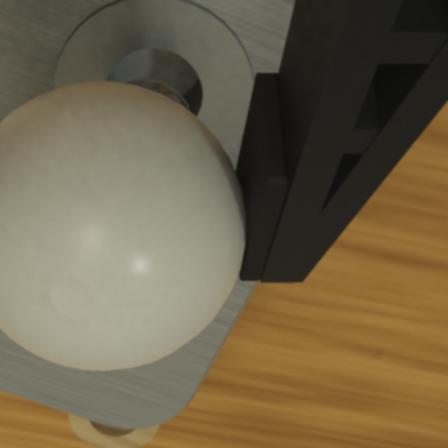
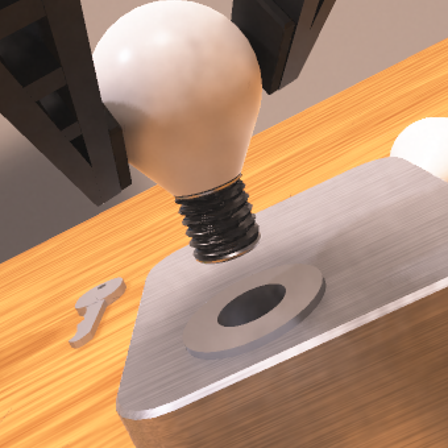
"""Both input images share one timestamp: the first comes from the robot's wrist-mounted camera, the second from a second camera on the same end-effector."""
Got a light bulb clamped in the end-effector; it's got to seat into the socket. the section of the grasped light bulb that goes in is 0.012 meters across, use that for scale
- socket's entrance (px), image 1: [153, 95]
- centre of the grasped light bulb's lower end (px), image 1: [146, 124]
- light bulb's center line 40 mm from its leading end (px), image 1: [76, 288]
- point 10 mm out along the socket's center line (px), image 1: [150, 129]
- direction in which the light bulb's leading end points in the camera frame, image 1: [0.15, -0.47, 0.87]
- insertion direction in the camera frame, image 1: [0.04, -0.54, 0.84]
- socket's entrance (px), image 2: [251, 304]
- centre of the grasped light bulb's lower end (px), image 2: [228, 248]
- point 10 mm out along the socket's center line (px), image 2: [226, 252]
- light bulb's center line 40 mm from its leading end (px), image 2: [149, 14]
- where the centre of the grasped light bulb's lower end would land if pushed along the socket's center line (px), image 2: [255, 304]
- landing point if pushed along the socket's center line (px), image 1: [149, 88]
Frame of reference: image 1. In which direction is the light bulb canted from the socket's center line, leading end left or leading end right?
right
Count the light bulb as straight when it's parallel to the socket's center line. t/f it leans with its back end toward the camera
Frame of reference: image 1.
true
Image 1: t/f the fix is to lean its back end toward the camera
false
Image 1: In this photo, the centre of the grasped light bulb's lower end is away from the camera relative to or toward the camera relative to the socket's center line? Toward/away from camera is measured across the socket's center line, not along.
toward
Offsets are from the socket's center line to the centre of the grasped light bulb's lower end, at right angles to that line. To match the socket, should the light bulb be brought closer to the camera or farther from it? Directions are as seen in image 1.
Farther
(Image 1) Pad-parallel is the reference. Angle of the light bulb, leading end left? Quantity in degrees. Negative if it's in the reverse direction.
-11
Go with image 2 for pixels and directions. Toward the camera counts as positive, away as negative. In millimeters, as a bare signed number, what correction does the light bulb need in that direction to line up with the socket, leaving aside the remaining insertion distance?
-0.7
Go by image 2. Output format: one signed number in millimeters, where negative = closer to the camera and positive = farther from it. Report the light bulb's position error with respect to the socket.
-0.7
